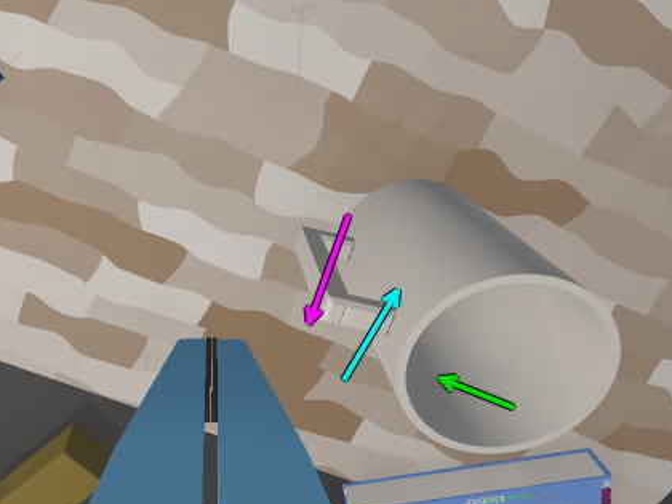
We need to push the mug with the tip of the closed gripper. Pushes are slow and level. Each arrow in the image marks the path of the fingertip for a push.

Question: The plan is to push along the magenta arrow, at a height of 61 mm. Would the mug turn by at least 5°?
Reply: Yes.
